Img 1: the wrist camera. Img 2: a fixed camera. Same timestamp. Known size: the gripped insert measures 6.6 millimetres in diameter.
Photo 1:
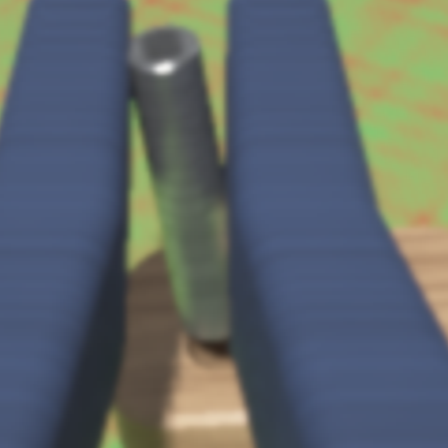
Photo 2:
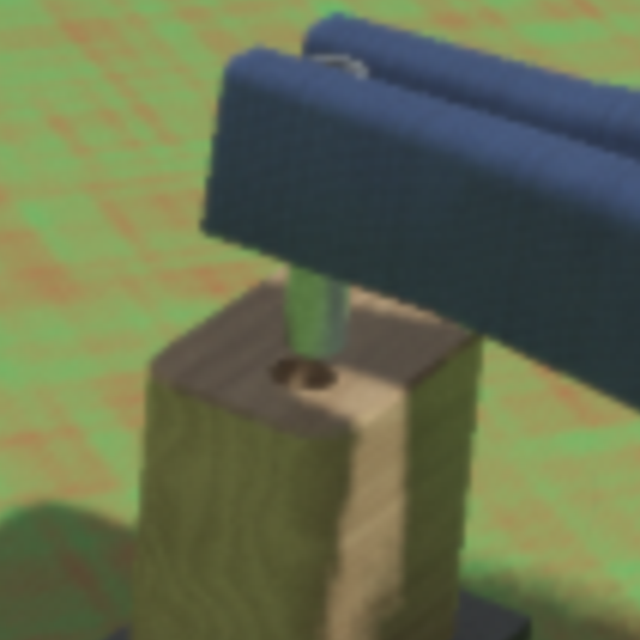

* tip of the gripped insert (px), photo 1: [215, 315]
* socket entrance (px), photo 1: [222, 341]
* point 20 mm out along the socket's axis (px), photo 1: [192, 175]
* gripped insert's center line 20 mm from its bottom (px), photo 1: [180, 143]
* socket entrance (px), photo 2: [304, 373]
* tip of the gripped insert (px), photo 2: [314, 340]
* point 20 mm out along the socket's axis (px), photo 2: [318, 198]
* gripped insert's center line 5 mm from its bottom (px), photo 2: [318, 297]
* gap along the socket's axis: 4.3 mm
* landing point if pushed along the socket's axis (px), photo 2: [311, 377]
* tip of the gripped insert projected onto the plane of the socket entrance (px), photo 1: [221, 348]
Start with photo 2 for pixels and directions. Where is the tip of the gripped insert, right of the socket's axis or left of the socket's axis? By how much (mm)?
0.8 mm right
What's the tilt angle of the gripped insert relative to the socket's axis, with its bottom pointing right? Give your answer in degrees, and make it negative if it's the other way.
1
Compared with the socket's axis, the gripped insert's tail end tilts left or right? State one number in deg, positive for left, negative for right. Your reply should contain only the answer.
1
